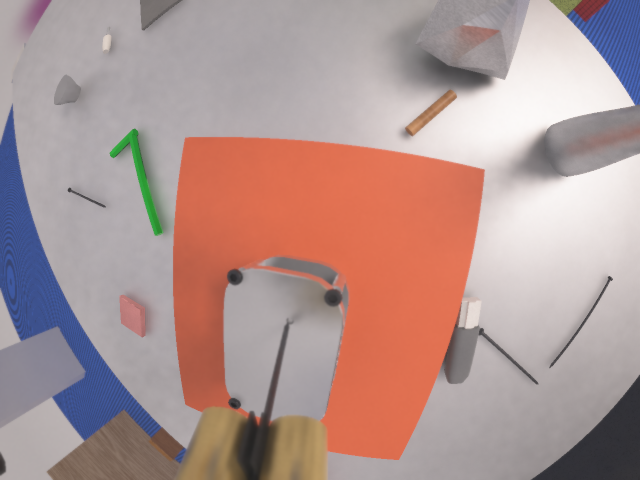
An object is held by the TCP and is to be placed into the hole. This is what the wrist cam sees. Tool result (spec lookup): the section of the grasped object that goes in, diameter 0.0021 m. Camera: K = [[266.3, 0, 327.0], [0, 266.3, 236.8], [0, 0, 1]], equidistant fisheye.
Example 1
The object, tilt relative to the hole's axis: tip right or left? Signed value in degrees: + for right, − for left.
-9
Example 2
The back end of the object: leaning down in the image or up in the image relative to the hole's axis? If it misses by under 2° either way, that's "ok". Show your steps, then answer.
Tip at (288, 322)
30 mm back along its center line: (276, 374)
If it were straight, that would be at (259, 360)
The difference has a component of 13.4 px down in the image
At about 2.64 px/mm, that's 13.4 / 2.64 = 5.1 mm
Its back end leans asin(5.1 / 30) = 10° that way, so its tip points up in the image
Answer: Down
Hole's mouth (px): (289, 321)
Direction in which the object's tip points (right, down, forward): [0.00, -0.27, 0.96]
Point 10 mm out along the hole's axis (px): (282, 331)
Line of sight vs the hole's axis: 29°
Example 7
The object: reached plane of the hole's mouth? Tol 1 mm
Yes
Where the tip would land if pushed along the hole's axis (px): (288, 322)
